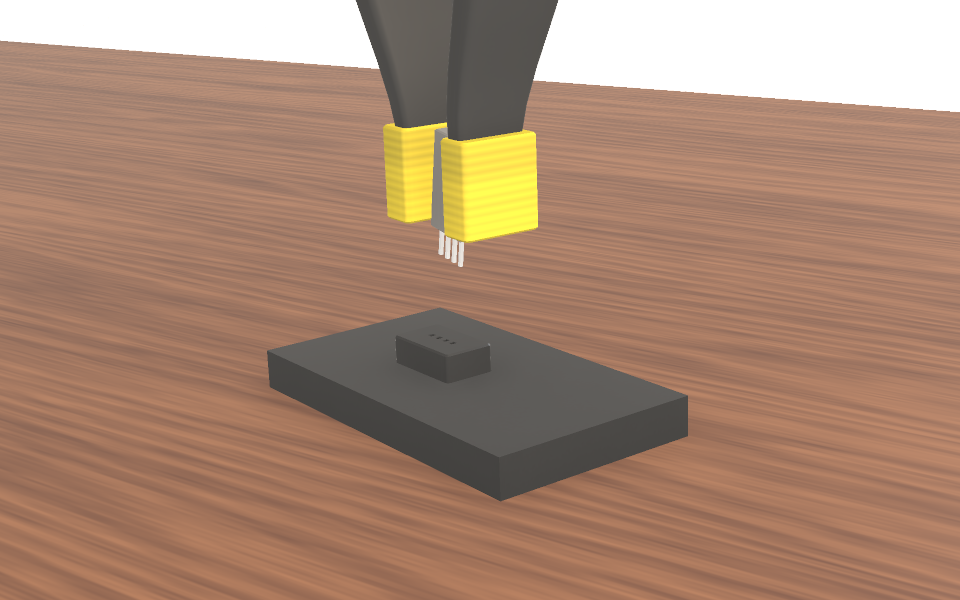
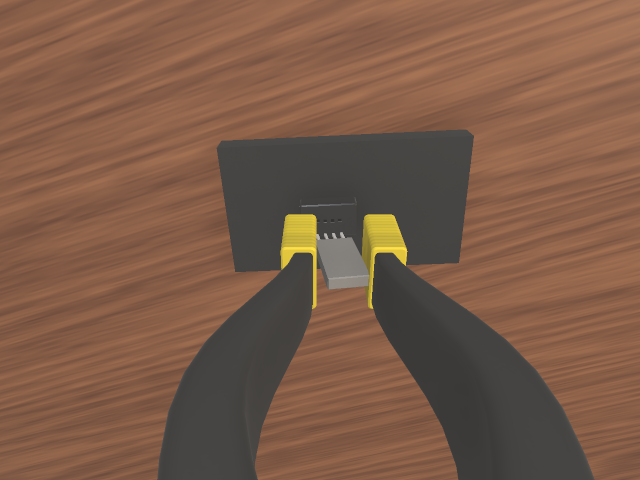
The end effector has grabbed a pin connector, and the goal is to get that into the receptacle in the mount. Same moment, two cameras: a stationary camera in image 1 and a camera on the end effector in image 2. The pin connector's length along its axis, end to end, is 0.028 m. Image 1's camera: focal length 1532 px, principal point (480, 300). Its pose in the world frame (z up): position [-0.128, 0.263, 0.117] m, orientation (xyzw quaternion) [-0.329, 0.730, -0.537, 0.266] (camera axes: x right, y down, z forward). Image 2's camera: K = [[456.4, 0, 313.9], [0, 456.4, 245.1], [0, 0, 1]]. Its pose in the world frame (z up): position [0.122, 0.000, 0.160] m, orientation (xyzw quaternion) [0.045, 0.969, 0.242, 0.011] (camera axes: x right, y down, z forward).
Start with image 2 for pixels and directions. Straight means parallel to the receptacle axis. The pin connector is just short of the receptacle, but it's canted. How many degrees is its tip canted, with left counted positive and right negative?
+8.8°
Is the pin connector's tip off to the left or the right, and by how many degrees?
The left, 8.8°
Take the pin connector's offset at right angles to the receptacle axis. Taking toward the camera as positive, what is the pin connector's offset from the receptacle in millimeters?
3.4 mm
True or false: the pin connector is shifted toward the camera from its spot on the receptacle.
True
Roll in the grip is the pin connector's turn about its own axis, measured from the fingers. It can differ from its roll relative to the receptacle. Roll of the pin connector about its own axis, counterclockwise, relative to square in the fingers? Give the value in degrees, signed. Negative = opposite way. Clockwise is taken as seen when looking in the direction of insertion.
0.0
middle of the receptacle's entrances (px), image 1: (442, 338)
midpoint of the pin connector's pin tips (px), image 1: (450, 260)
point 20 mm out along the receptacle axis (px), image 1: (438, 250)
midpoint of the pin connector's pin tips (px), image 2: (329, 234)
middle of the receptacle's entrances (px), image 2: (328, 220)
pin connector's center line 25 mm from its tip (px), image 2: (346, 276)
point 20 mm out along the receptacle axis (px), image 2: (330, 248)
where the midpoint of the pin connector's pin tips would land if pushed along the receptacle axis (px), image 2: (327, 212)
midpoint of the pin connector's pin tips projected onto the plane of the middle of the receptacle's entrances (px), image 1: (453, 335)
